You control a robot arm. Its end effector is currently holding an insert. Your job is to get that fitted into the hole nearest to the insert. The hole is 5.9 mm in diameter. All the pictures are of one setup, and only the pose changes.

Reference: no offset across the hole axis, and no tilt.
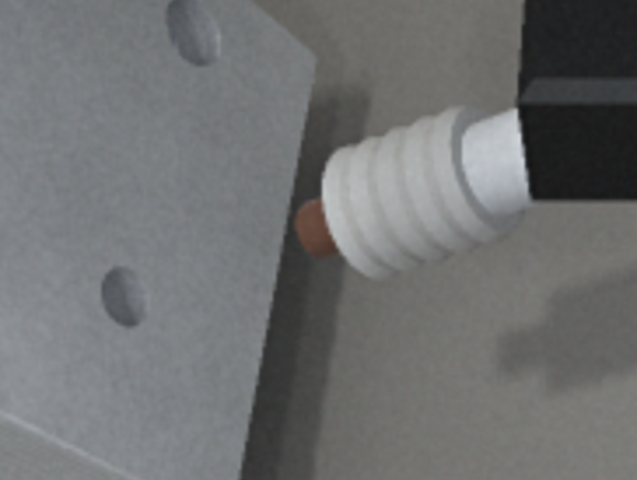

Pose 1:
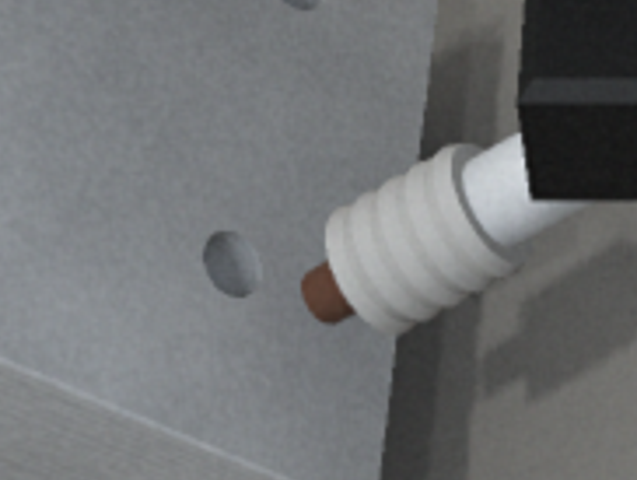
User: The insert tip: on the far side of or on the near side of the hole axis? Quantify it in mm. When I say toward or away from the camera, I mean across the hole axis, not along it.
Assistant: far side, 6 mm

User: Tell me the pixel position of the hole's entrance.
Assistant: [232, 263]

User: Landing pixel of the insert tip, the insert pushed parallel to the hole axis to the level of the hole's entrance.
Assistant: [313, 302]

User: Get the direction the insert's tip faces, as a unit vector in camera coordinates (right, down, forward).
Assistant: [-0.83, 0.46, 0.32]

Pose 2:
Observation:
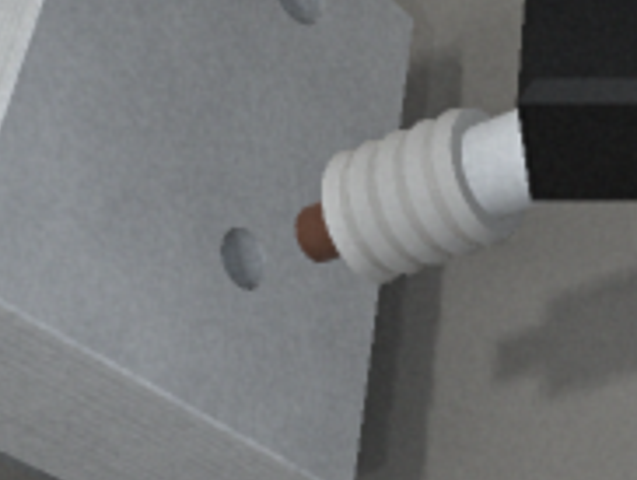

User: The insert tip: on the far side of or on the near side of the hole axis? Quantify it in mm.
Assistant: 0 mm

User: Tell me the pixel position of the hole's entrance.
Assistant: [244, 258]

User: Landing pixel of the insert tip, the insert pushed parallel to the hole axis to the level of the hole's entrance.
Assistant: [243, 260]

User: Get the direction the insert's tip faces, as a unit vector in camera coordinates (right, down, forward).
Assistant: [-0.87, 0.32, 0.38]

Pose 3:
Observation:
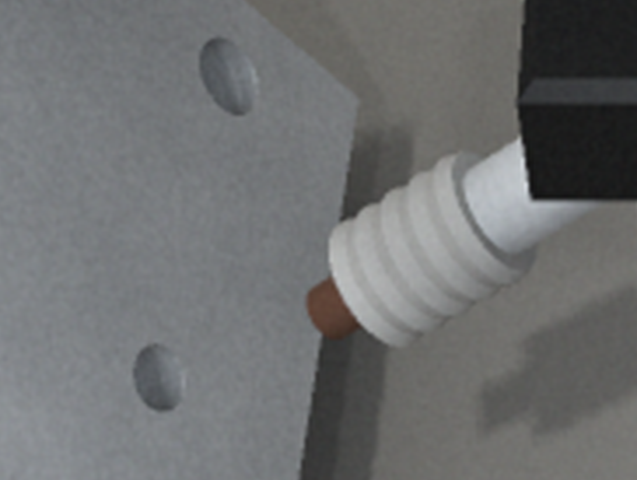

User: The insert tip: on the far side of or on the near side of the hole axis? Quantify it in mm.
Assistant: far side, 7 mm

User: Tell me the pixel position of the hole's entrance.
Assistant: [159, 377]

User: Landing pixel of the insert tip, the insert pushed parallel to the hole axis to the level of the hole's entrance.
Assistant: [212, 350]

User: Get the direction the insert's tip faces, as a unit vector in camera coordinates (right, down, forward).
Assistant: [-0.81, 0.50, 0.31]

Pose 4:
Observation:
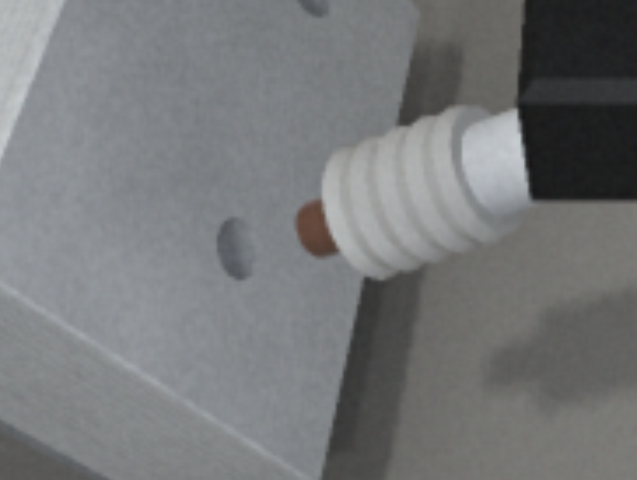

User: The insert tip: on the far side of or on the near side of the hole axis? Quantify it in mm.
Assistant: near side, 3 mm

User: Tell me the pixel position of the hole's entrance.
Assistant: [238, 248]

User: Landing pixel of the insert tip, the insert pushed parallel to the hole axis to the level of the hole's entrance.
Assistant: [215, 250]

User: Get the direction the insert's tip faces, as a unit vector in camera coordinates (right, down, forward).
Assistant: [-0.87, 0.31, 0.39]

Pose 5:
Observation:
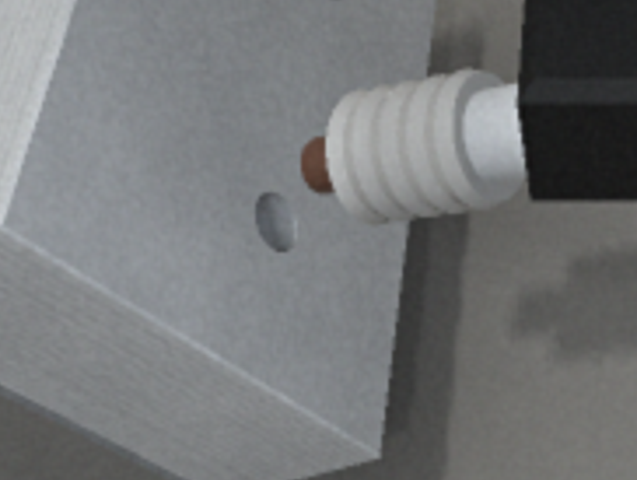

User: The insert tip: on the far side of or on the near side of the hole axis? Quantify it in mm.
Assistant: near side, 2 mm

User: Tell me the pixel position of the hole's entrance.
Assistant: [276, 221]

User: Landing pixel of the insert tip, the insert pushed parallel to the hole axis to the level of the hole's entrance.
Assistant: [252, 190]

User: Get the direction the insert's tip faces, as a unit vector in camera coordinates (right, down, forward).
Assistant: [-0.87, 0.15, 0.46]

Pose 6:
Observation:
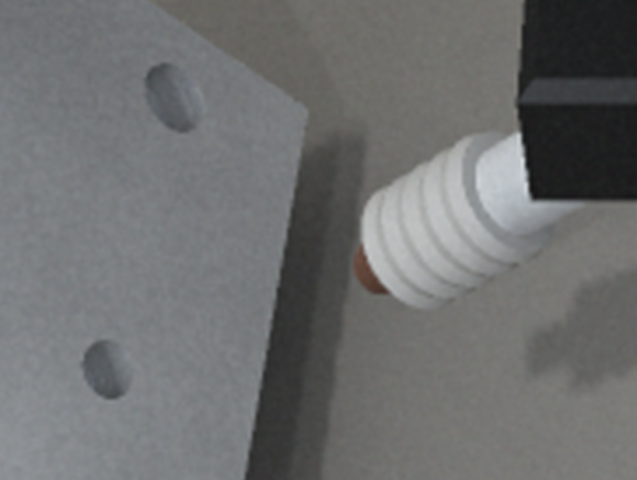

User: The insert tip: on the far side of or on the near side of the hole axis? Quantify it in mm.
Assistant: far side, 7 mm

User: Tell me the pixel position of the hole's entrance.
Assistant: [108, 369]

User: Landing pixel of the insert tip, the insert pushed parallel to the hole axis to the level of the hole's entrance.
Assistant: [166, 354]

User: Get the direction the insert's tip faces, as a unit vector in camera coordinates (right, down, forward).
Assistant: [-0.72, 0.42, 0.55]

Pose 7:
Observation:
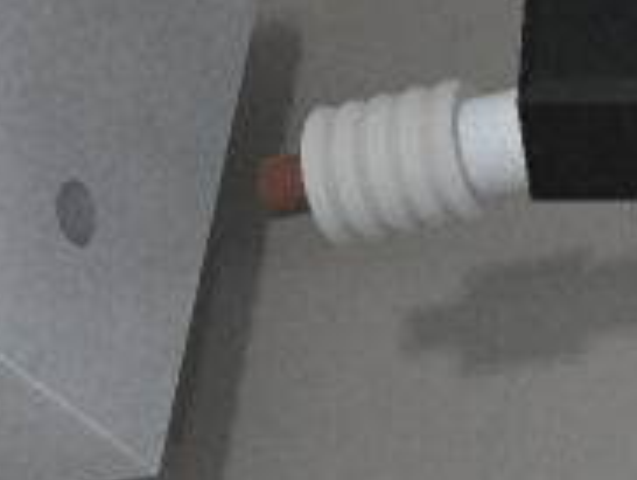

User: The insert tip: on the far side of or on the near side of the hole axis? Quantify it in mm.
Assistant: far side, 1 mm

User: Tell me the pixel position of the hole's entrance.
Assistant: [78, 213]

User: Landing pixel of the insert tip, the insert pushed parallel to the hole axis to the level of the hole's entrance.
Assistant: [88, 226]

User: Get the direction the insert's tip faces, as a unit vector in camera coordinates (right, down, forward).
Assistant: [-0.95, 0.19, 0.23]
